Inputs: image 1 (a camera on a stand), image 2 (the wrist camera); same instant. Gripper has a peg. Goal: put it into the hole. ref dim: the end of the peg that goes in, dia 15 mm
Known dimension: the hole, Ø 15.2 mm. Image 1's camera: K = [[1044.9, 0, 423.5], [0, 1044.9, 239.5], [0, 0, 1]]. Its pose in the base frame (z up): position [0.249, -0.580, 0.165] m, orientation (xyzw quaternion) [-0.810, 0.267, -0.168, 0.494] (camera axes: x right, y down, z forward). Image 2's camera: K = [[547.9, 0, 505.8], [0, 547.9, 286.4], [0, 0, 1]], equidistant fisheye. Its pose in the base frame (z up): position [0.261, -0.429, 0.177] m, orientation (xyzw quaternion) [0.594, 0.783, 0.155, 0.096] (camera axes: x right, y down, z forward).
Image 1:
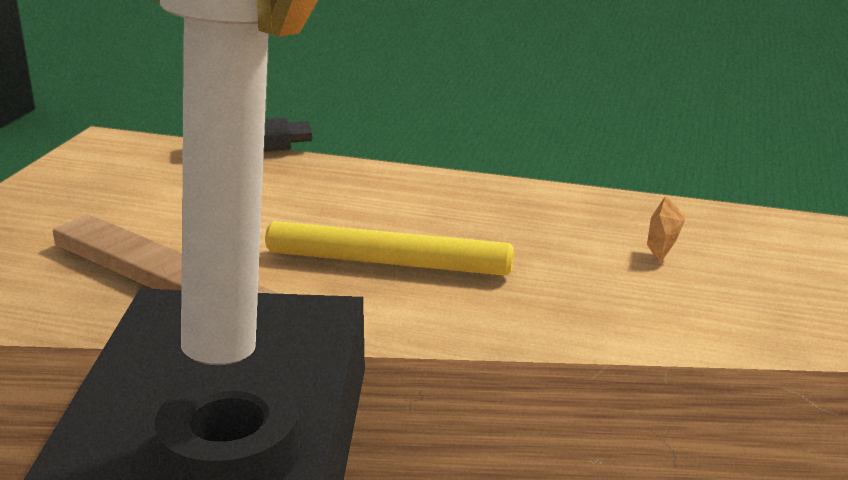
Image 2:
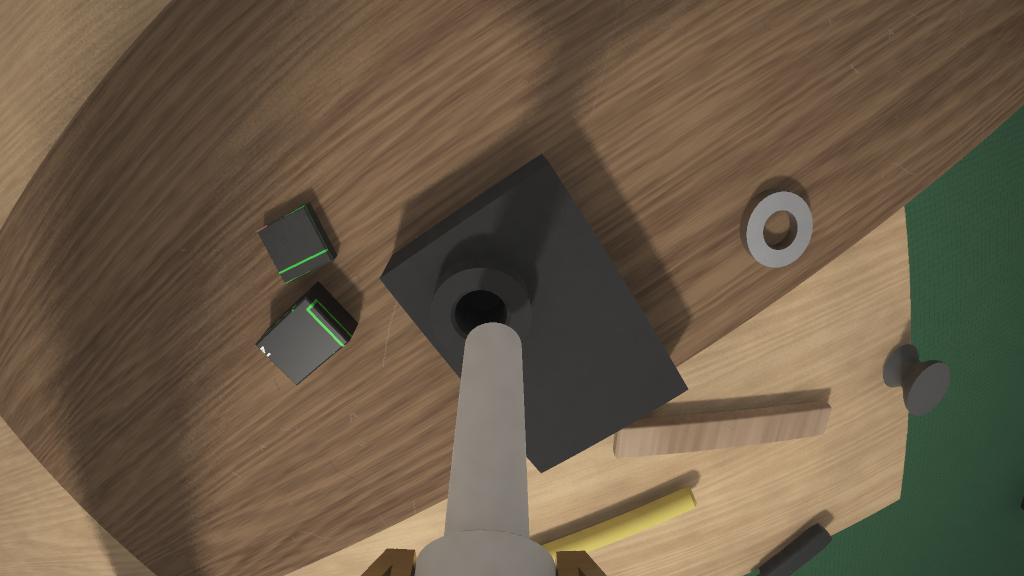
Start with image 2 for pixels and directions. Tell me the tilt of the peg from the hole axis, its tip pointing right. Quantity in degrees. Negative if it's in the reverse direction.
2
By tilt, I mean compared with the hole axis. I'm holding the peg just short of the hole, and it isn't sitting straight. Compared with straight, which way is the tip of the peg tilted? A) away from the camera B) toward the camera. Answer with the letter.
B
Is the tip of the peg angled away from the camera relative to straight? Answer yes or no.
no
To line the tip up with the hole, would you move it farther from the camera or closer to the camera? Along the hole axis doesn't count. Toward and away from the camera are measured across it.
Closer
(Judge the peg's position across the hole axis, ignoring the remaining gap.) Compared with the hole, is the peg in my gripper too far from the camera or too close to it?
It's too far from the camera.
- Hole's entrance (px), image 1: (226, 415)
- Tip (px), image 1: (218, 348)
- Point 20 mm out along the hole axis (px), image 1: (219, 333)
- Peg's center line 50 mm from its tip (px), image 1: (224, 114)
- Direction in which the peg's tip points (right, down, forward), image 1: [-0.10, 0.91, 0.39]
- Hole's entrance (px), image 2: (480, 316)
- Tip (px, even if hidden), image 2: (493, 344)
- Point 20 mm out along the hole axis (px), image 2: (480, 348)
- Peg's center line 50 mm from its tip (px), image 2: (488, 485)
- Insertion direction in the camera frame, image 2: [-0.03, -0.36, 0.93]
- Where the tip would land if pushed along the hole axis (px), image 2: (492, 323)
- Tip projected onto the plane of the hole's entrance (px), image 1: (223, 404)
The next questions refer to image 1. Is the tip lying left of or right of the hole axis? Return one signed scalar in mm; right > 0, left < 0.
0
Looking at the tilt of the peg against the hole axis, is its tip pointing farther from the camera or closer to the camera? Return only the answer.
Closer
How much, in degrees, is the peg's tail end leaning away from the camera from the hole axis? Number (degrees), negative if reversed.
3
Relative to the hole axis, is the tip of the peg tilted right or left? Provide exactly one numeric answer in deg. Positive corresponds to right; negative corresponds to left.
-6
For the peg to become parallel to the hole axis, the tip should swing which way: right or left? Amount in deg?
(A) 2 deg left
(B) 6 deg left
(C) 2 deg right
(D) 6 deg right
D
